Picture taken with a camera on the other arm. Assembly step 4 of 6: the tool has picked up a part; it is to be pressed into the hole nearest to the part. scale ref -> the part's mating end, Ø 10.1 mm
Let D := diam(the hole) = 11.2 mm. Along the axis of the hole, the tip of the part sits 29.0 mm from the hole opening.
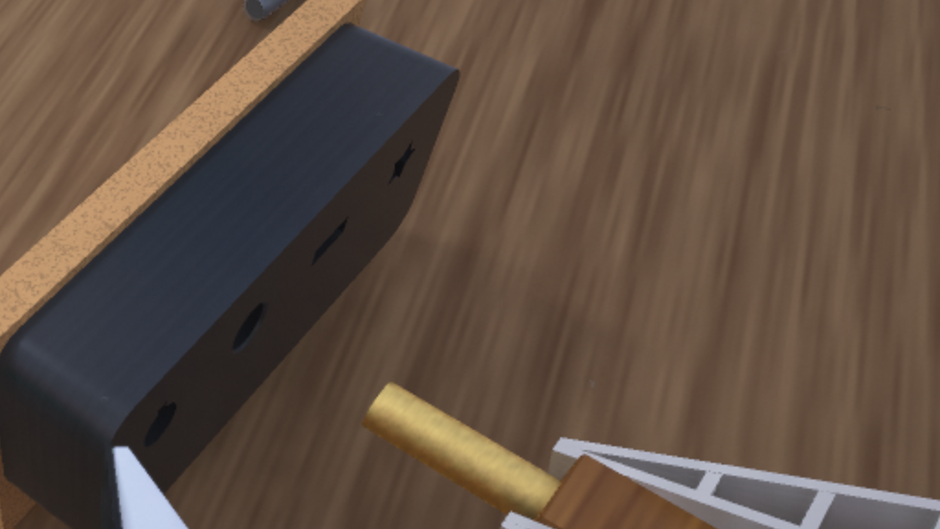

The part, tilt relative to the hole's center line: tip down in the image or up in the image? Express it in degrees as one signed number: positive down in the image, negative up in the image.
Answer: -0.1
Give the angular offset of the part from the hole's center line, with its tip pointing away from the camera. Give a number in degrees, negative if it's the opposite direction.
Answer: 0.1
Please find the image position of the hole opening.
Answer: [249, 327]
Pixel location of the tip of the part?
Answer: [376, 403]
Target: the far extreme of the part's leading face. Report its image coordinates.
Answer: [379, 405]
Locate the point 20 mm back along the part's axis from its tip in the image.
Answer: [473, 461]
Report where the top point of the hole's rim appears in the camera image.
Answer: [264, 304]
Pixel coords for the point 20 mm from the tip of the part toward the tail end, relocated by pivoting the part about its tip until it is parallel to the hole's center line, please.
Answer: [473, 461]
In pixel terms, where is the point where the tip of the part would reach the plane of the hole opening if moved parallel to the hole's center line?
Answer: [249, 328]
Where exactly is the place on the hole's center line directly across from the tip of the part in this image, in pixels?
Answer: [376, 403]
